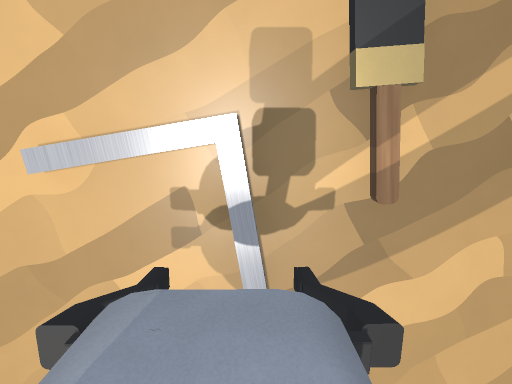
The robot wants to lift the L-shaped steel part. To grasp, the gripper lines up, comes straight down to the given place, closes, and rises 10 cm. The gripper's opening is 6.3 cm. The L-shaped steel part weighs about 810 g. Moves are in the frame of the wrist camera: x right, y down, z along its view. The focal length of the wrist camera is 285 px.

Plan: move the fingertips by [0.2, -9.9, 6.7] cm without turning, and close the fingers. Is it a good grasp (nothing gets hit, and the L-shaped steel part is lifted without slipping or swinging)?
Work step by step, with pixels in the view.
Open fingertips: [199, 117] and [284, 117]
Their height above the table: 1.1 cm
Way in: a finger hits the L-shaped steel part at [197, 119].
Answer: No

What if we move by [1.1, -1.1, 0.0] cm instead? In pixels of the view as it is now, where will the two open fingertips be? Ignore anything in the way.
[192, 254] and [316, 254]

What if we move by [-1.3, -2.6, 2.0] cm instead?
[157, 221] and [266, 222]

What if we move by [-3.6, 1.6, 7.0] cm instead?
[150, 271] and [234, 270]

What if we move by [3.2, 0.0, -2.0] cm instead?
[228, 290] and [372, 290]
